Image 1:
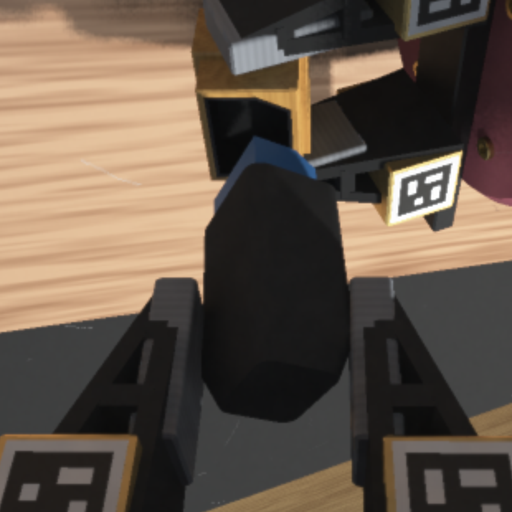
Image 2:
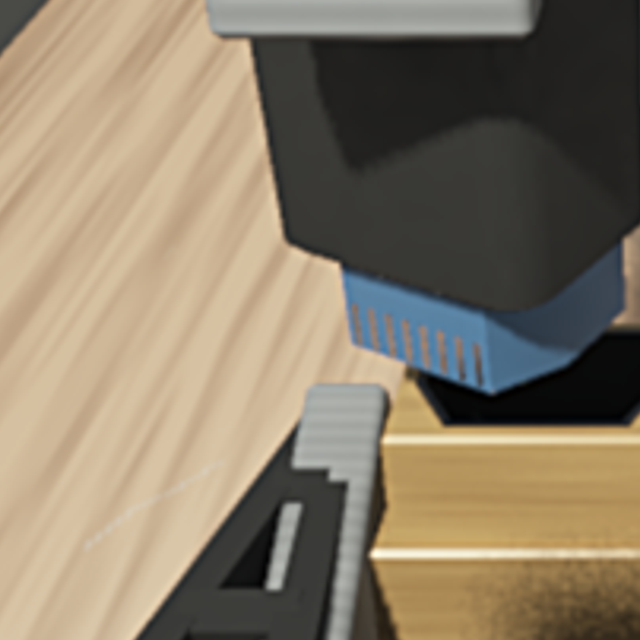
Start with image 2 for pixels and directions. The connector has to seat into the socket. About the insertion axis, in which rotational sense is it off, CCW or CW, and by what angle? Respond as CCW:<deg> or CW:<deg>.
CW:30
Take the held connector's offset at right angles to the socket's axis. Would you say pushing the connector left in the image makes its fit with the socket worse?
Yes
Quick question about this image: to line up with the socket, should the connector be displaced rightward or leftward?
It should be displaced rightward.
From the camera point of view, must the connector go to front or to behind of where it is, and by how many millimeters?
To behind, 2.3 mm
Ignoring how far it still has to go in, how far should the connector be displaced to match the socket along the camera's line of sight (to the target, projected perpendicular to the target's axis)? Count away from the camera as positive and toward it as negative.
+2.3 mm
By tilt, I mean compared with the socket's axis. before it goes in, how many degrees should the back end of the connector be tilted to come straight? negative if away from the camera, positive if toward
-5°
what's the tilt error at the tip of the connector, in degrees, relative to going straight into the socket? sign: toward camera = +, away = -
-5°
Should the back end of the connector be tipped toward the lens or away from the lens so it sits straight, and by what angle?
Away from the lens, 5°
